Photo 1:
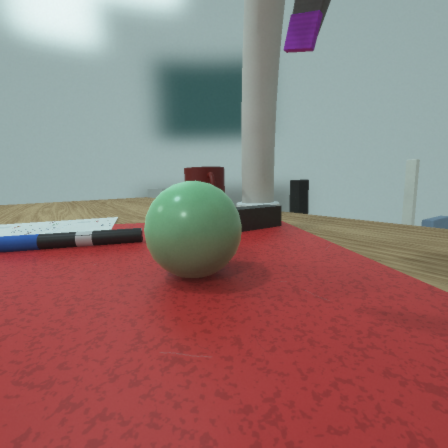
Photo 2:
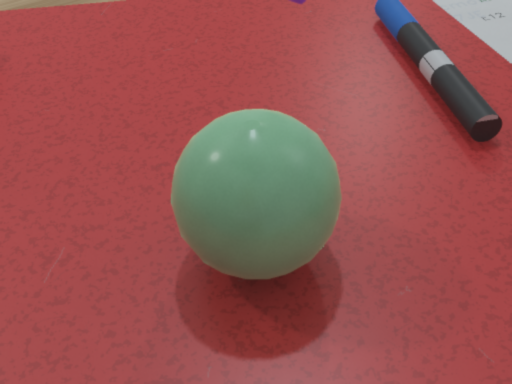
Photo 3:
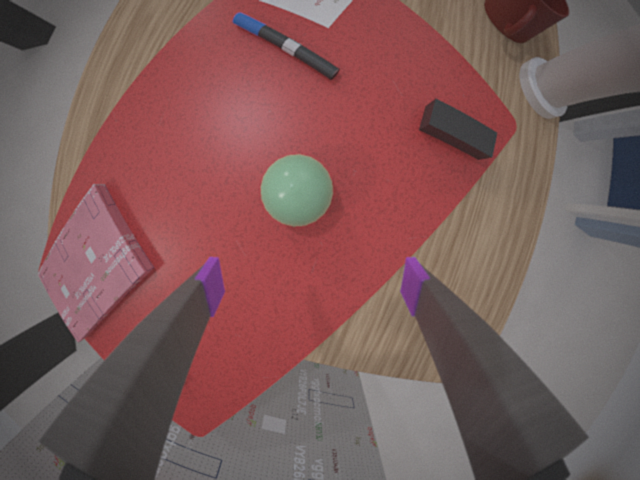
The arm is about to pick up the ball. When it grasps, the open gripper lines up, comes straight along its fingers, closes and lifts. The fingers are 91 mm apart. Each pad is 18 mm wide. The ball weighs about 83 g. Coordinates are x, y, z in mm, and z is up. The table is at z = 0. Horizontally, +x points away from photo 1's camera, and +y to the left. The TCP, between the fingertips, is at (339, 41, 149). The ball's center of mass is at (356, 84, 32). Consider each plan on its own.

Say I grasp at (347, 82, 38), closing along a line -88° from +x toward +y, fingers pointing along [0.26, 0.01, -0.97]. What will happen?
It's held firmly, and lifts cleanly.

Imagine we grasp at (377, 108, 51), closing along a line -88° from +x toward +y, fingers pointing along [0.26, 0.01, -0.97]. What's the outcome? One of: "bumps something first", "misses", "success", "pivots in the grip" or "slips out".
bumps something first

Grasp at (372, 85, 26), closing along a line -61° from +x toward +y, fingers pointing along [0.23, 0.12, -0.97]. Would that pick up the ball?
Yes

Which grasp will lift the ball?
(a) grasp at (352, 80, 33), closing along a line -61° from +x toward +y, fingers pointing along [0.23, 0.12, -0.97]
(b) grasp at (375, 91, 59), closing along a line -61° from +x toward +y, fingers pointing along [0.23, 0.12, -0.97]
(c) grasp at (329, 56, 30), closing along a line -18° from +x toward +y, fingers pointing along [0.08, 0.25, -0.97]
(a)

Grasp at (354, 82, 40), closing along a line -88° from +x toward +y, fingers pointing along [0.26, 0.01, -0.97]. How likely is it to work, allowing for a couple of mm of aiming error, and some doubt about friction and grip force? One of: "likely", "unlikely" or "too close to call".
likely
